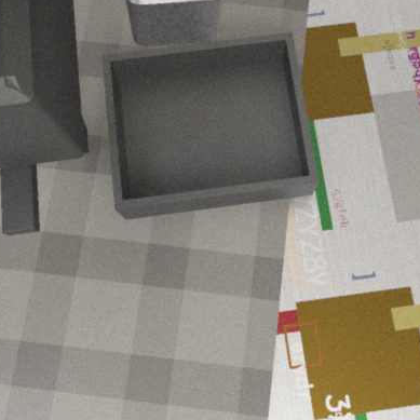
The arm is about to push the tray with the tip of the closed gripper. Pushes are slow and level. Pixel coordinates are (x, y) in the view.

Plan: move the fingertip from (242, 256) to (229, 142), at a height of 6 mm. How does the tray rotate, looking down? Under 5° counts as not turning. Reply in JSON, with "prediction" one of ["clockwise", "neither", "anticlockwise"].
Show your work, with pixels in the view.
In the view, it goes mostly up.
The center of mass is at (209, 129).
The push's line passes right of the center of mass.
Pushing up, right of the center of mass, turns it counterclockwise.
Answer: {"prediction": "anticlockwise"}
